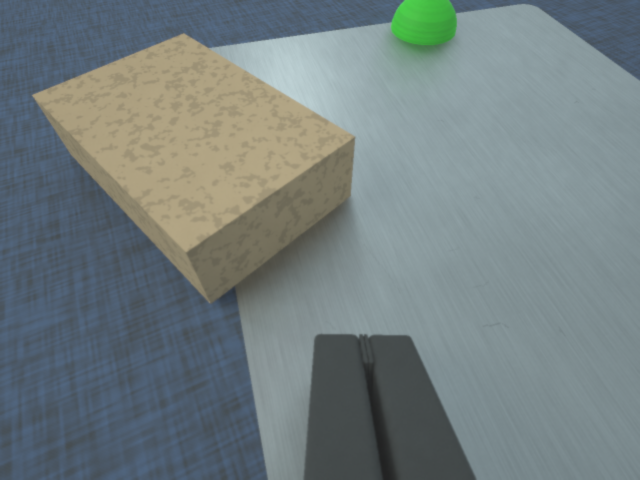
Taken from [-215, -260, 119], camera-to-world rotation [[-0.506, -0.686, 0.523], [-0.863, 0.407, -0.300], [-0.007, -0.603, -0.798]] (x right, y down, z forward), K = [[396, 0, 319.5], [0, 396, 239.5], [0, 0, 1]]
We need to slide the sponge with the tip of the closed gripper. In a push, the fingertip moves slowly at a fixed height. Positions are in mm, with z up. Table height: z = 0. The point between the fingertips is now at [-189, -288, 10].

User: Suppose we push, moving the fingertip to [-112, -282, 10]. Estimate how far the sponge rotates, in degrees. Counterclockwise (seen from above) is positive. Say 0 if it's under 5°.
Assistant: 0

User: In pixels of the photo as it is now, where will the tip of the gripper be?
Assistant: [232, 202]

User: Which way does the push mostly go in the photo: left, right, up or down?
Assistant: up

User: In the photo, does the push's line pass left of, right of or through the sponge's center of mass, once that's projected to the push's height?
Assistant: Through it
